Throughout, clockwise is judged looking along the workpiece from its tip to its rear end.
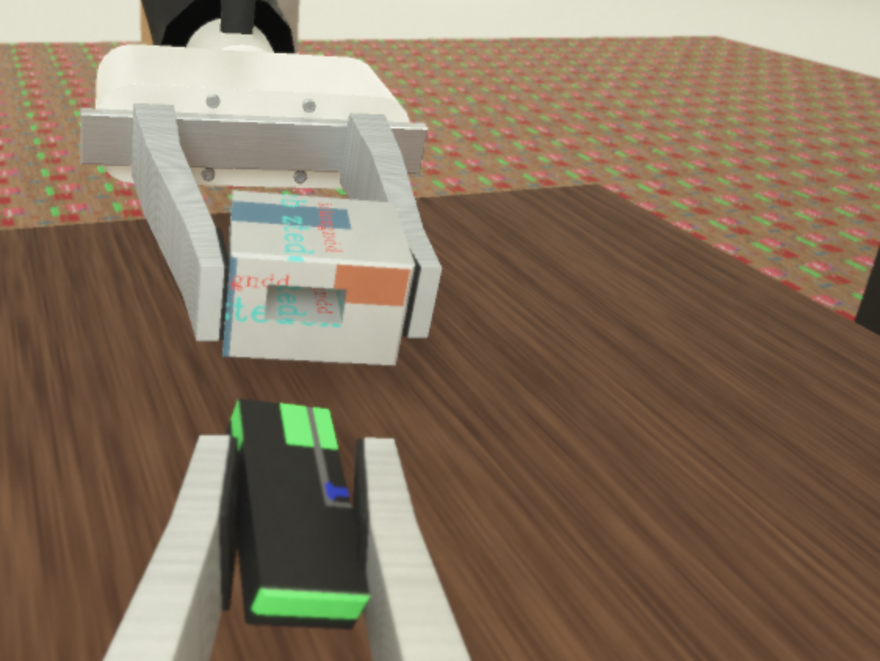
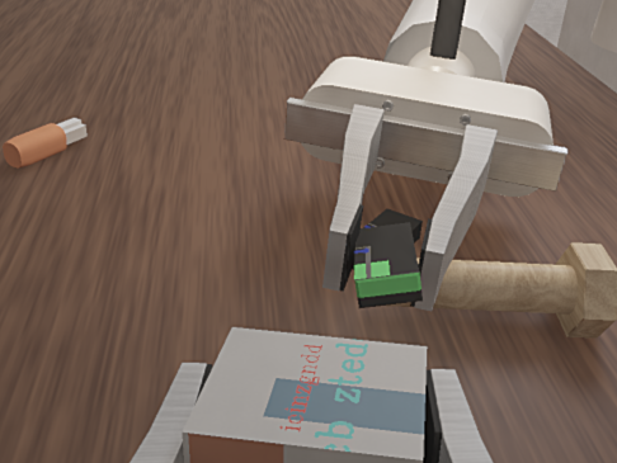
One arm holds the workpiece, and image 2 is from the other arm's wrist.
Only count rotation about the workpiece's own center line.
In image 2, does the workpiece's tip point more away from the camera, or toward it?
toward

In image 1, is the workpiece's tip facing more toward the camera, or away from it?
away

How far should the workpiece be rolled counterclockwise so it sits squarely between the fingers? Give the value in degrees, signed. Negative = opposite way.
-17

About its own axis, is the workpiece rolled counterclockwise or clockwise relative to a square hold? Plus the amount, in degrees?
counterclockwise, 17°
